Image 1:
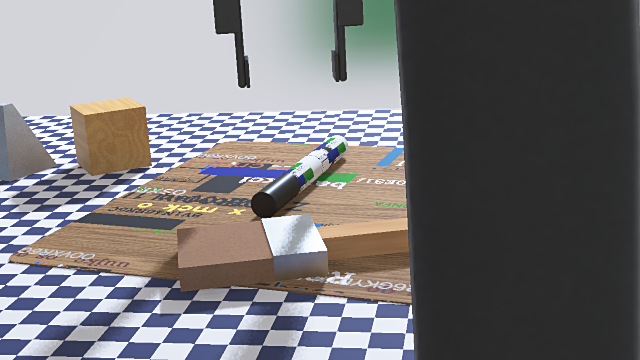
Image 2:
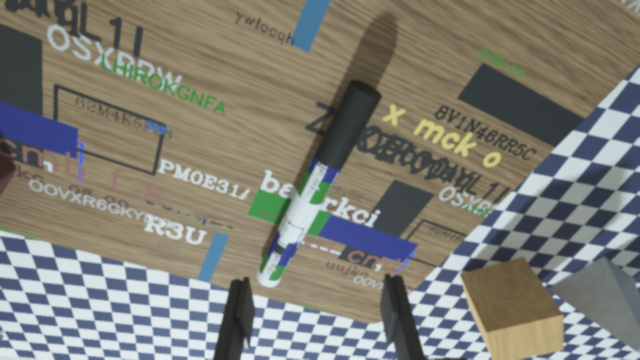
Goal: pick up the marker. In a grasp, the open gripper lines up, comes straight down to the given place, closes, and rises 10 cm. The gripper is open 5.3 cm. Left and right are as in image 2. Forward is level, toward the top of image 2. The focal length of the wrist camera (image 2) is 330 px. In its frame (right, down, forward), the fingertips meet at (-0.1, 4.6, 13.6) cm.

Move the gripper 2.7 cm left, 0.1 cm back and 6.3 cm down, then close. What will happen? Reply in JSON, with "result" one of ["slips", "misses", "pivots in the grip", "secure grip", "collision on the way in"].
{"result": "collision on the way in"}
